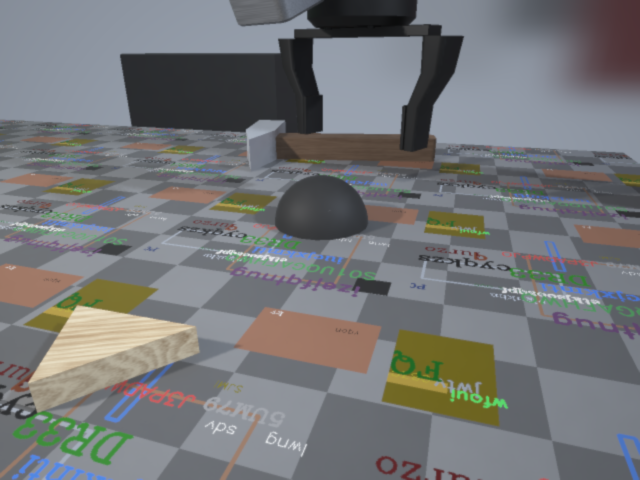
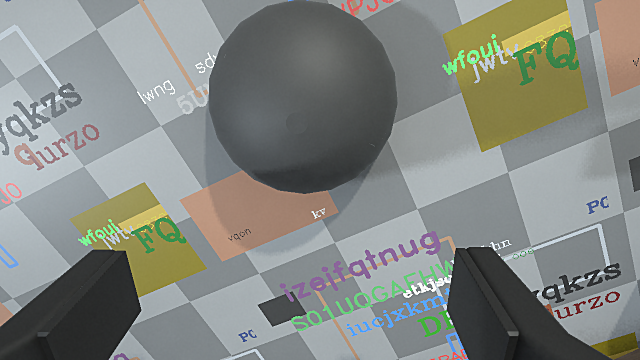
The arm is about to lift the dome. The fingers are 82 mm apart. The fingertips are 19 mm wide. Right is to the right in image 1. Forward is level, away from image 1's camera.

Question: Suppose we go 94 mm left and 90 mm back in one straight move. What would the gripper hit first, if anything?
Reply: Nothing
